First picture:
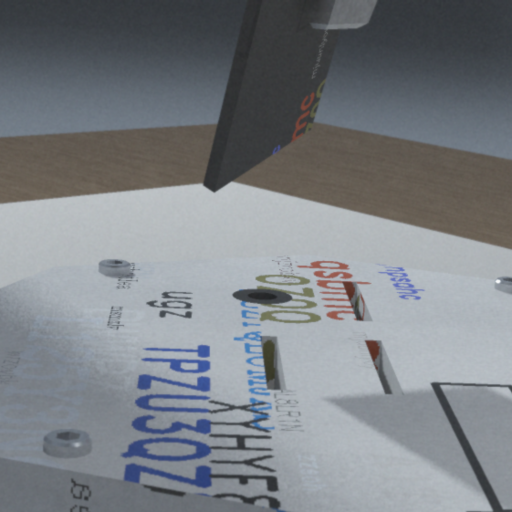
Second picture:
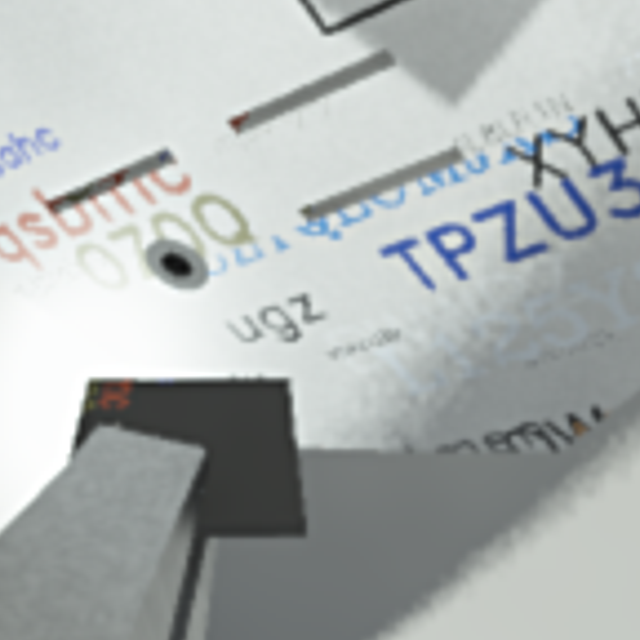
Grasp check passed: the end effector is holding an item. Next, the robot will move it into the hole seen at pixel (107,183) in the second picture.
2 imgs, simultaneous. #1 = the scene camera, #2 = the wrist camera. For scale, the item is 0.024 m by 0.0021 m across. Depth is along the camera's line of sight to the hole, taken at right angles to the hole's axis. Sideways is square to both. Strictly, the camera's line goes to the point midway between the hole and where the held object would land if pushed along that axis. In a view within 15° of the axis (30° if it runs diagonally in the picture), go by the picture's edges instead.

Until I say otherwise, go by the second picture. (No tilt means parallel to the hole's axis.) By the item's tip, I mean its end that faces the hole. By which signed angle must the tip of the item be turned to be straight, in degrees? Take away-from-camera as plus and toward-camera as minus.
-29°

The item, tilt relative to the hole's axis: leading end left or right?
Left

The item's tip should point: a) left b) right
b

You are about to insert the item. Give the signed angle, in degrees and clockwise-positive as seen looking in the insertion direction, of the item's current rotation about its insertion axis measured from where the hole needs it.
+35°

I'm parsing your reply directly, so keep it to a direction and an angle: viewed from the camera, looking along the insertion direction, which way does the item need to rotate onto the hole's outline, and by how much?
counterclockwise 35°
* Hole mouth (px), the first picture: [356, 300]
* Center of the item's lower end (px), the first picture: [258, 157]
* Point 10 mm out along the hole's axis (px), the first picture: [361, 237]
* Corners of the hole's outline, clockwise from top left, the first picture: [341, 281], [356, 282], [373, 321], [357, 320]
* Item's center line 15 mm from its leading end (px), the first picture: [281, 72]
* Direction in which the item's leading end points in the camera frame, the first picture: [-0.24, 0.74, 0.63]
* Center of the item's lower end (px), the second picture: [189, 385]
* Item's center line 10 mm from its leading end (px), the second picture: [186, 424]
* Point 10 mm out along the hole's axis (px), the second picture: [77, 232]
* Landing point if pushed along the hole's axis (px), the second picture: [245, 255]
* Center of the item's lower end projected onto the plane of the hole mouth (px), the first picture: [250, 313]
